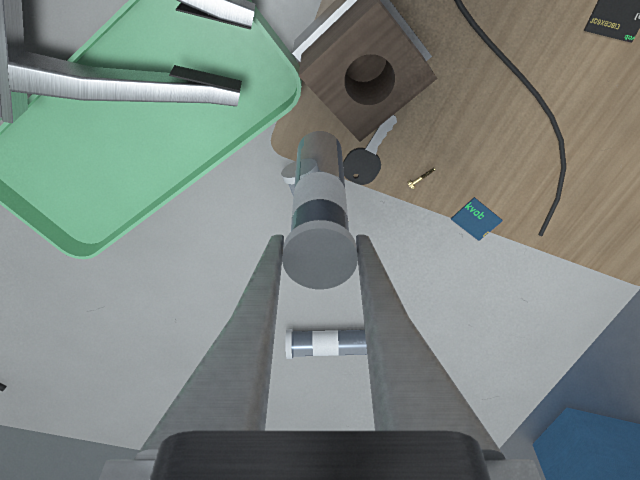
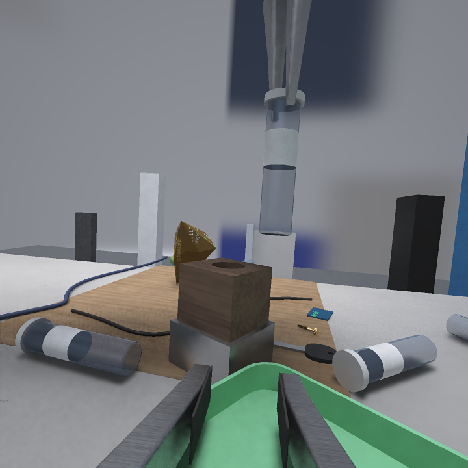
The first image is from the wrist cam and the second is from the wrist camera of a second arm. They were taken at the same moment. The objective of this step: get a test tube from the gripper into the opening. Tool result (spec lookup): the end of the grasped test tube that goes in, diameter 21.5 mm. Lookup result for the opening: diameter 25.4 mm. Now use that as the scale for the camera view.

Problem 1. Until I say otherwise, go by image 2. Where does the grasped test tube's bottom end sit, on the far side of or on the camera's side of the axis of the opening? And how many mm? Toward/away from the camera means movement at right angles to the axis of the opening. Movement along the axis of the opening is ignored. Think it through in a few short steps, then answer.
Image 2: tip at (274, 234), opening at (228, 265)
Image 1: tip at (319, 151), opening at (369, 80)
Let g be the gap along the axis, d the offset away from image 2's camera, and s the offset to the right in image 2
s ≈ 31.1 mm
In image 2 it looks 22.1 mm out along the axis: 0.98 g + 0.19 d - 0.01 s = 22.1
In image 1 it looks -31.9 mm across the axis (right is positive): 0.86 d - 0.52 s = -31.9
Solving: g = 26.4 mm, d = -18.3 mm
=> 18.3 mm to the camera's side
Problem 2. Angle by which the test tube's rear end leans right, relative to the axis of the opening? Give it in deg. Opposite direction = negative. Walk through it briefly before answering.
Tip at (274, 234)
50 mm back along its center line: (280, 158)
If it were straight, that would be at (280, 158)
The difference has a component of 0.1 px left
At about 1.54 px/mm, that's 0.1 / 1.54 = 0.1 mm
Its rear end leans asin(0.1 / 50) = 0° that way
=> 0
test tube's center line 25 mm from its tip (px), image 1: (319, 174)
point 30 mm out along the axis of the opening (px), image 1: (375, 100)
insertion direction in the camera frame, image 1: [0.00, -0.56, 0.83]
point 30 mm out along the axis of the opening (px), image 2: (231, 225)
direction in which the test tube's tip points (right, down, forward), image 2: [-0.06, 1.00, 0.08]
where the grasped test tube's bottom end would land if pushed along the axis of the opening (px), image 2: (272, 273)
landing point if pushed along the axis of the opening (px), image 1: (319, 130)
